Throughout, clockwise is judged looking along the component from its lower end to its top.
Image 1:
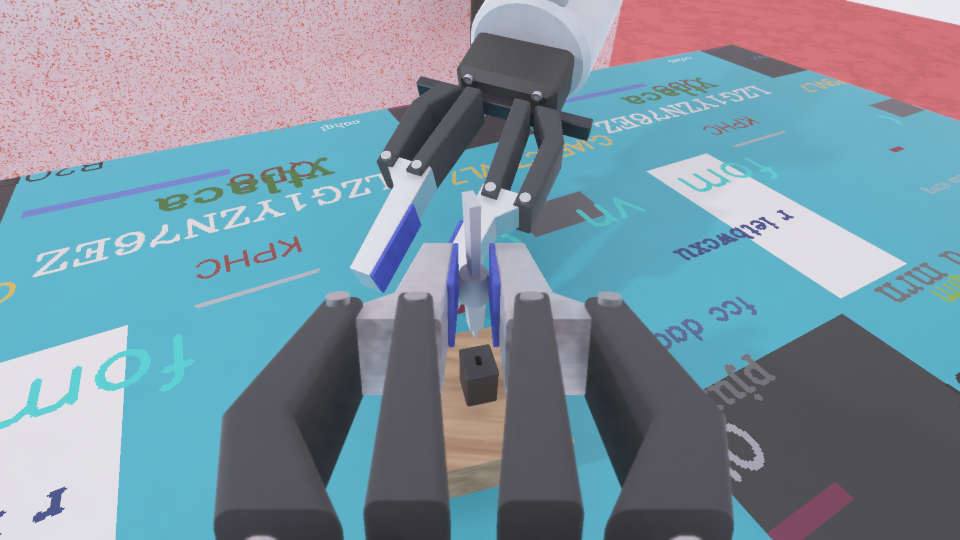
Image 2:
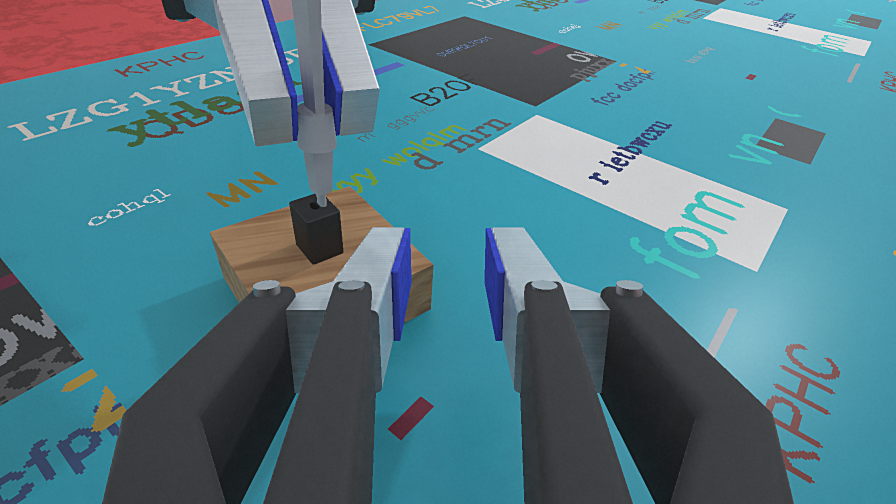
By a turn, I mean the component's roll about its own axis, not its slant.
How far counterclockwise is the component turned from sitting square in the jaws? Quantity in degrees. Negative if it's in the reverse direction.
-16
